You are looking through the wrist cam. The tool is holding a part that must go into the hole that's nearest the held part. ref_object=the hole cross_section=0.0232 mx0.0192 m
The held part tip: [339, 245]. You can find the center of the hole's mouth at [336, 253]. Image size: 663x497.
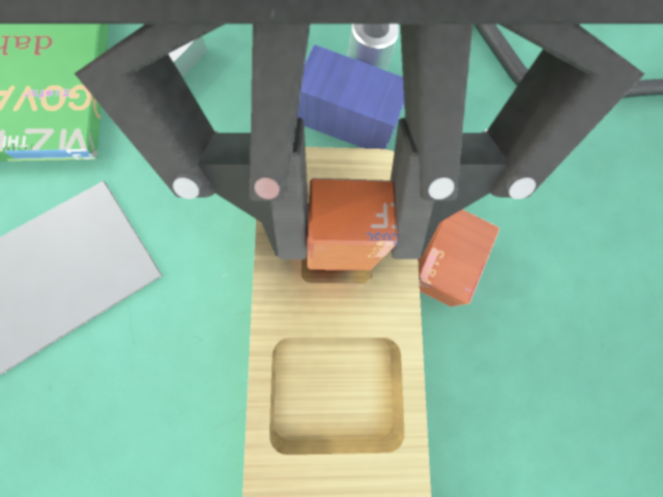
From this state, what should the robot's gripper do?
It's lined up and straight, so slide it straight in.
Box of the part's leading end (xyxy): [309, 222, 369, 268]
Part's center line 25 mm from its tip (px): [350, 217]
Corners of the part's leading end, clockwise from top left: [310, 222], [368, 223], [369, 268], [309, 267]
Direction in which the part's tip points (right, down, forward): [-0.07, 0.22, 0.97]
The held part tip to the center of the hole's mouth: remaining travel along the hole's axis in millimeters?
Hard to tell when looking along the axis: roughly 0 to 12 mm. A look from the side would settle it.
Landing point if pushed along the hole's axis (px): [337, 252]
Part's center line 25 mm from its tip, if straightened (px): [349, 217]
